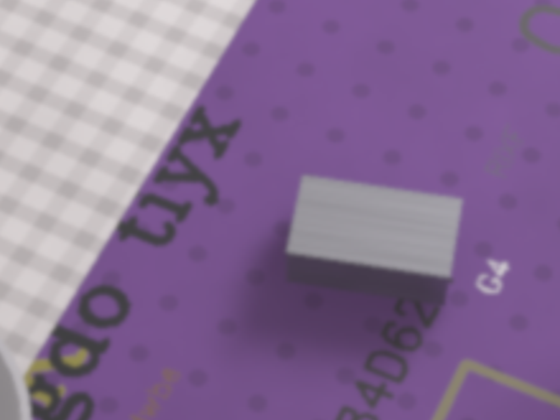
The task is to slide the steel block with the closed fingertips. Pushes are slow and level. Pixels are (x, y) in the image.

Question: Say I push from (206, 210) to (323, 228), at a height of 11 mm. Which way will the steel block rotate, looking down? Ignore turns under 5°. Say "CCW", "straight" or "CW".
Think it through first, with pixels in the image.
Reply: In the image, it goes mostly right.
The center of mass is at (373, 240).
The push's line passes through the center of mass.
Pushing right, through the center of mass, slides it with almost no turn.
Answer: straight
